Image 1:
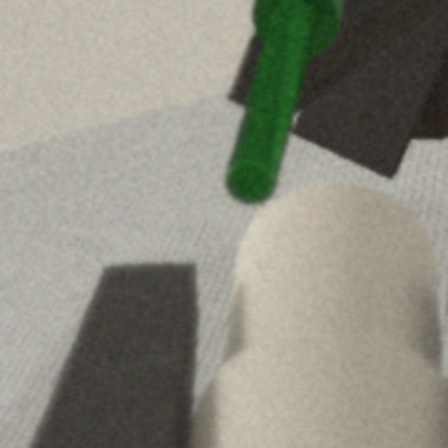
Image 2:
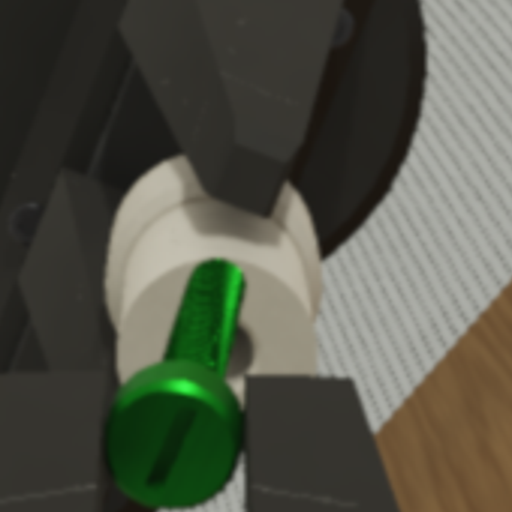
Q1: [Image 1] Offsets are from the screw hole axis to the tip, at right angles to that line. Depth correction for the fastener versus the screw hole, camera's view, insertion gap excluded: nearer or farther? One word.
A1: farther
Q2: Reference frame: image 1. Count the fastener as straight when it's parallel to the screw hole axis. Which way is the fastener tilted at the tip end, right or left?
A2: Left
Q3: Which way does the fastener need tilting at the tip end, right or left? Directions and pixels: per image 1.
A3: Right
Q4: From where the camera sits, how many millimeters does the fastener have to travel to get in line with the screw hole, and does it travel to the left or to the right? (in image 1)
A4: 7 mm, to the right
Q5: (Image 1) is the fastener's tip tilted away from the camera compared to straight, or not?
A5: yes
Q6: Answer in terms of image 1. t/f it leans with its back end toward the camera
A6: true
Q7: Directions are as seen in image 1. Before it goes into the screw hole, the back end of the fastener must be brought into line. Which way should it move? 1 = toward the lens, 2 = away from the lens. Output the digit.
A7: 2
